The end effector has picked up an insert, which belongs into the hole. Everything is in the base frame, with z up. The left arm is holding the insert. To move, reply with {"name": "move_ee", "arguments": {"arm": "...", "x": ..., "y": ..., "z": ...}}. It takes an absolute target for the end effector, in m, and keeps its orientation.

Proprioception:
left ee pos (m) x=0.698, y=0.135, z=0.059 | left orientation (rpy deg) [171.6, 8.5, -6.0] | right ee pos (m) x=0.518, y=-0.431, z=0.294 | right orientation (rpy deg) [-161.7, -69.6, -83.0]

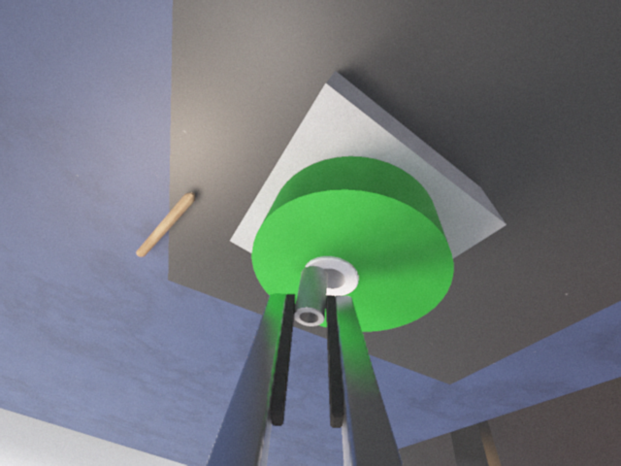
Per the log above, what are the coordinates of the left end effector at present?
x=0.698, y=0.135, z=0.059
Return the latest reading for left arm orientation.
[171.6, 8.5, -6.0]
